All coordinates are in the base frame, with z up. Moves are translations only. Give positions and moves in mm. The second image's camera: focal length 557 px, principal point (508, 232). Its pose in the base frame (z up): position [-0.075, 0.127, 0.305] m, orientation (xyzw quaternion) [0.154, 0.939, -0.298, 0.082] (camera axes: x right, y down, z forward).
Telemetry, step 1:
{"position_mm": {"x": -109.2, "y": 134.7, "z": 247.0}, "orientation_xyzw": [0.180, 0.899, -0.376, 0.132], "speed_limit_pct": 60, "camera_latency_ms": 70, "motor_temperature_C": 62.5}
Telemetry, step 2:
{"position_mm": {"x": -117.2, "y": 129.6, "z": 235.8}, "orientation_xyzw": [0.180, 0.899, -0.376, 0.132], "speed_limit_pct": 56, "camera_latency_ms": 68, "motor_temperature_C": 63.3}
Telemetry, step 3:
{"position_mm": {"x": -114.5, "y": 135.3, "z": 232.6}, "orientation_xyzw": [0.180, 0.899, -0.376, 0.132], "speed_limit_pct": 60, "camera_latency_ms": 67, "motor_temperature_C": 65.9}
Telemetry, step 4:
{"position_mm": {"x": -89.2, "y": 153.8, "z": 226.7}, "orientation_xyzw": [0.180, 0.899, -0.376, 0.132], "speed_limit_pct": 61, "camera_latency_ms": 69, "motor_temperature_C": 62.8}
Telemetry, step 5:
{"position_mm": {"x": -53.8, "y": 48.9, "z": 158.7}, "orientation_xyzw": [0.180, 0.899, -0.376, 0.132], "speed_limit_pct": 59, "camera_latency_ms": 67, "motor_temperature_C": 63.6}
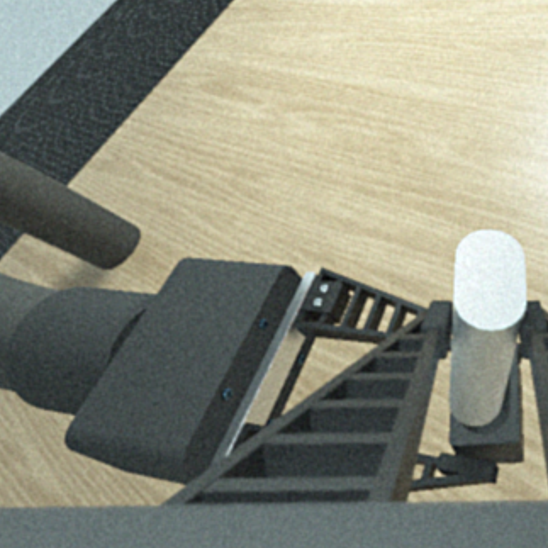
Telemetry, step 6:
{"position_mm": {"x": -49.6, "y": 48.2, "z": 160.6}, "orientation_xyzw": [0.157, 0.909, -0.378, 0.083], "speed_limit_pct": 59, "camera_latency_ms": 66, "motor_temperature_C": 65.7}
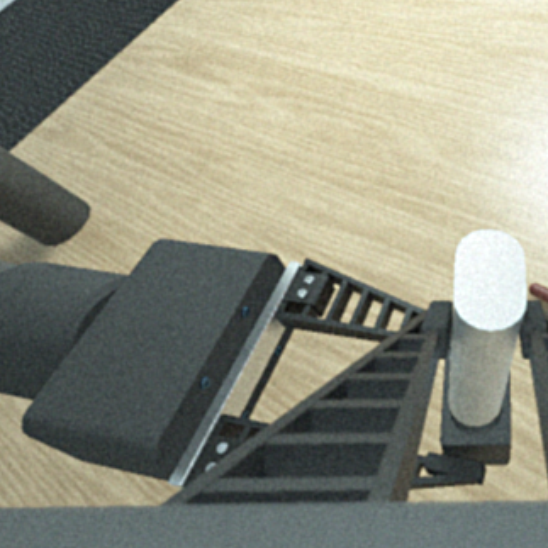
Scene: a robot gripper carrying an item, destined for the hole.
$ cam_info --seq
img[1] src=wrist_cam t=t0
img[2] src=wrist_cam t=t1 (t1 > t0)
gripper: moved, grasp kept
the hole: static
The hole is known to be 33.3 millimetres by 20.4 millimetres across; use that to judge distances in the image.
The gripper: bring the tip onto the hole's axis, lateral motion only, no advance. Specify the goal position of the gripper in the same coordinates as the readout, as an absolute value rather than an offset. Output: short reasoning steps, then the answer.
Now at {"x": -49.6, "y": 48.2, "z": 160.6}
Move by {"x": -1.2, "y": -7.9, "z": -0.6}
x: -49.6 - 1.2 = -50.8
y: 48.2 - 7.9 = 40.3
z: 160.6 - 0.6 = 160.0
So: {"x": -50.8, "y": 40.3, "z": 160.0}
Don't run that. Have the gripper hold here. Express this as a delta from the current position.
{"x": 0.0, "y": 0.0, "z": 0.0}
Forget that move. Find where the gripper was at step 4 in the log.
{"x": -89.2, "y": 153.8, "z": 226.7}
